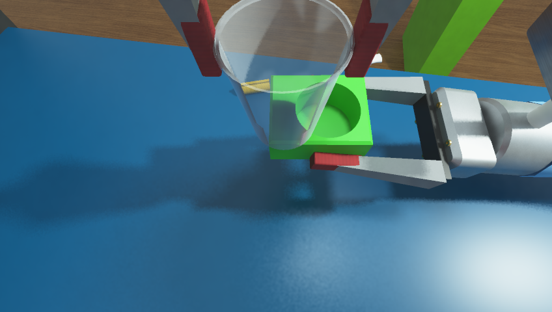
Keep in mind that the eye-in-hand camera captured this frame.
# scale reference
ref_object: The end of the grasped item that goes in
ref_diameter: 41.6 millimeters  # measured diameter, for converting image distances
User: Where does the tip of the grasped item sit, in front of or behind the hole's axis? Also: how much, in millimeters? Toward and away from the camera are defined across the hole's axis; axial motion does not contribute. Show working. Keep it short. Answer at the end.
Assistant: Tip at (284, 122), hole at (328, 108)
Gap along the axis ≈ 3.4 mm
Pushed straight in, it lands at (284, 125)
Its miss has a component of 22.7 px toward the viewer
Scale that way ≈ 1.24 px/mm
Offset = 22.7 / 1.24 = 18.3 mm
Answer: 18.3 mm in front
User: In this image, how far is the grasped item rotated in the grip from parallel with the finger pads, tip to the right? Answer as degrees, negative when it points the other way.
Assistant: 1
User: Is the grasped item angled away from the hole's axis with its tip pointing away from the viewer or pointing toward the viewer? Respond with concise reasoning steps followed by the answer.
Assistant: Tip at (284, 122)
50 mm back along its center line: (283, 71)
If it were straight, that would be at (284, 75)
The difference has a component of 3.2 px away from the viewer
At about 1.6 px/mm, that's 3.2 / 1.6 = 2.0 mm
Its rear end leans asin(2.0 / 50) = 2° that way, so its tip points toward the viewer
Answer: toward
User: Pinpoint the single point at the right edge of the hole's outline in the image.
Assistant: (360, 113)
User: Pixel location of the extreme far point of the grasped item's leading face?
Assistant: (288, 98)
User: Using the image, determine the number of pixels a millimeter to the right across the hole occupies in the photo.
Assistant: 1.4
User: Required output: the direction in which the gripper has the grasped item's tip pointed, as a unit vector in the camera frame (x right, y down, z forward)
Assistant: [0.03, 0.41, 0.91]
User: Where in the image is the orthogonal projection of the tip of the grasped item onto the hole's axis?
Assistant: (328, 105)
